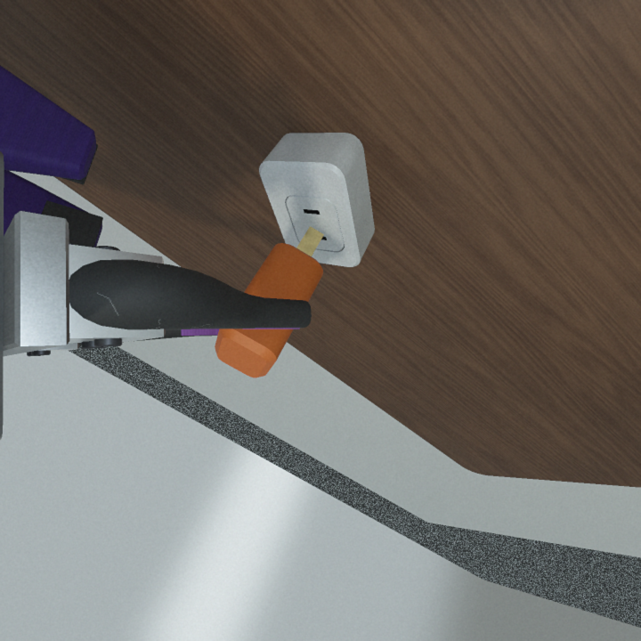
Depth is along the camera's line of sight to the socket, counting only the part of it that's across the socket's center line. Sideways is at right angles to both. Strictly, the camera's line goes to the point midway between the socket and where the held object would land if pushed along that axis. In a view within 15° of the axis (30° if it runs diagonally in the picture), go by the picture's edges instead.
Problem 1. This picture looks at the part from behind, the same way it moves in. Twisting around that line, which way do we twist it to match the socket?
Counterclockwise.
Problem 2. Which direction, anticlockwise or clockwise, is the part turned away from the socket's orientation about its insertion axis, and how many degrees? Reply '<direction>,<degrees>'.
clockwise,33.9
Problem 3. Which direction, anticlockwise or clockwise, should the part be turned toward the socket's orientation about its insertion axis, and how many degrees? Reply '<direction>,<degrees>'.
anticlockwise,33.9
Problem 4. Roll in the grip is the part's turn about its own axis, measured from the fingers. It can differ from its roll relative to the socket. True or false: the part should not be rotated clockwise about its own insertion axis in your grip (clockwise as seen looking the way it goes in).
False
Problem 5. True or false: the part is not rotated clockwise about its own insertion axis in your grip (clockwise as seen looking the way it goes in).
True
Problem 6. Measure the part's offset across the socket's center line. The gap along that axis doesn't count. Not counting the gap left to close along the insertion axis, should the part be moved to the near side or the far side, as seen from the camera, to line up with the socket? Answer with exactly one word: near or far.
near
